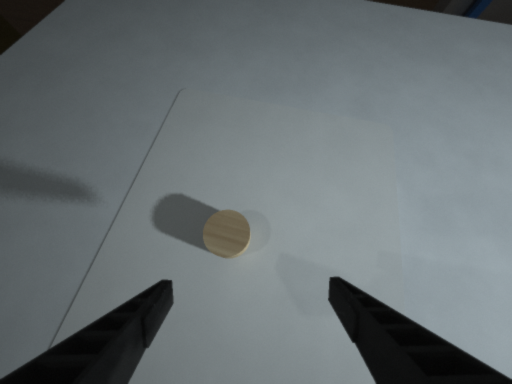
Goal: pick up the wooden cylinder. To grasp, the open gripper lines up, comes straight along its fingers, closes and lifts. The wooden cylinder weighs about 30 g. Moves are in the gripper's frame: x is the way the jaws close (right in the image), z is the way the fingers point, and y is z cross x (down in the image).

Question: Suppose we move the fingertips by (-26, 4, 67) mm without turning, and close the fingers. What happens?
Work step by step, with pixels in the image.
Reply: Open fingertips: (175, 246) and (269, 244)
Their height above the table: 38 mm
Way in: clear.
Between the pads: nothing. They close 4 mm short of it.
Answer: The fingers miss it, and close on air.
